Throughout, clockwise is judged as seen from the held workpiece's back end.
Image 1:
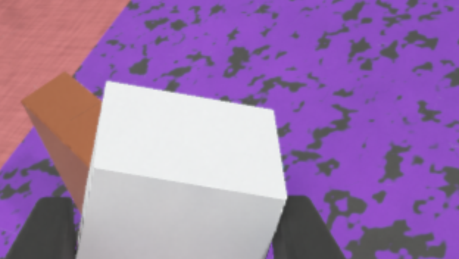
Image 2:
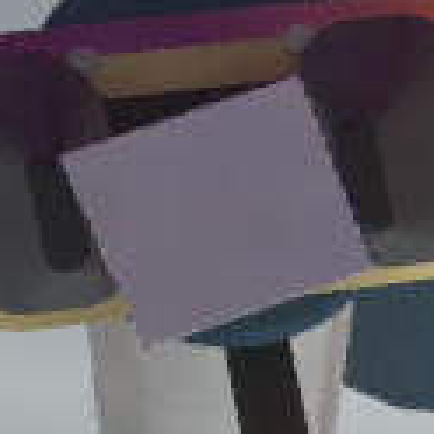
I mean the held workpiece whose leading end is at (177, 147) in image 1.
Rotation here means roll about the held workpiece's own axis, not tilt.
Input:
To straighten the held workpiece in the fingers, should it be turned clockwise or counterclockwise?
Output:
Counterclockwise
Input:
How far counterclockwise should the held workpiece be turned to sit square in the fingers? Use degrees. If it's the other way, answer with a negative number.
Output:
12
